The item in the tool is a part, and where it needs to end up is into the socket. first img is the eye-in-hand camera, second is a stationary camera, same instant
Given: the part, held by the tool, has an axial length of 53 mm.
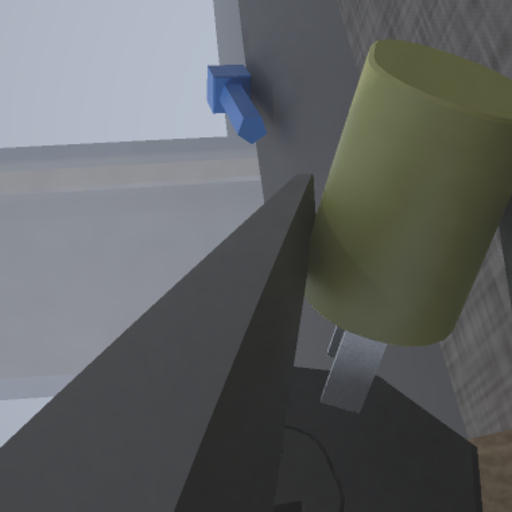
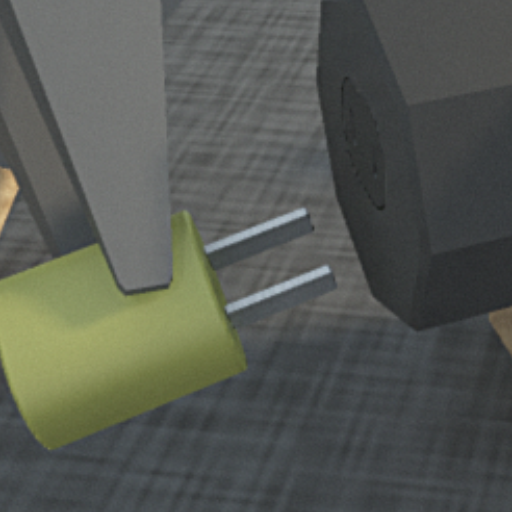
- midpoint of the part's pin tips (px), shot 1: (342, 382)
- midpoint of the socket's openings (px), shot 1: (271, 480)
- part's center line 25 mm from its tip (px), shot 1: (390, 253)
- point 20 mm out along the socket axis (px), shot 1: (270, 385)
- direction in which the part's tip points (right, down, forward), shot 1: [-0.32, 0.89, 0.32]
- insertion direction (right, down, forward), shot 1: [-0.10, 0.92, 0.37]
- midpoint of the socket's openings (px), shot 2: (363, 143)
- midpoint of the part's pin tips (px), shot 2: (322, 247)
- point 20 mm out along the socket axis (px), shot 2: (251, 166)
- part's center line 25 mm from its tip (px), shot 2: (183, 302)
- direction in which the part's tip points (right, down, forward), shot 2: [0.91, -0.36, 0.23]
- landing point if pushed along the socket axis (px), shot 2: (382, 233)
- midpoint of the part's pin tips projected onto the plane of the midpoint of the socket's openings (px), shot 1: (338, 430)

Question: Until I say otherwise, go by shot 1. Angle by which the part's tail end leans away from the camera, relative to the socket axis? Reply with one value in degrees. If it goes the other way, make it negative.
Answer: 1

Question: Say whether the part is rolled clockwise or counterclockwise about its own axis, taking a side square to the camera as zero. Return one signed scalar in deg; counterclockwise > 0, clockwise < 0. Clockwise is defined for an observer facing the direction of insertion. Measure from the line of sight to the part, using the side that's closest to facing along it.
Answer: 9

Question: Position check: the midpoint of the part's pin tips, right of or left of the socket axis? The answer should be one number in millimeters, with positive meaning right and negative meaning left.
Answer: 10.7

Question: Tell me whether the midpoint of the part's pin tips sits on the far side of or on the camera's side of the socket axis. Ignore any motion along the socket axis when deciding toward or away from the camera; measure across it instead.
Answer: far side

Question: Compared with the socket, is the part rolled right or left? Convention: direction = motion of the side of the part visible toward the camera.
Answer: left

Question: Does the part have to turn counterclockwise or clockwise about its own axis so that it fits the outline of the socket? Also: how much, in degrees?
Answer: 22° counterclockwise

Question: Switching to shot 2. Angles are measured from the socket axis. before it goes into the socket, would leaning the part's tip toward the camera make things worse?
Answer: yes

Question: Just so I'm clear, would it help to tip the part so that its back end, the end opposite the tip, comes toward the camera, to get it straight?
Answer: Yes
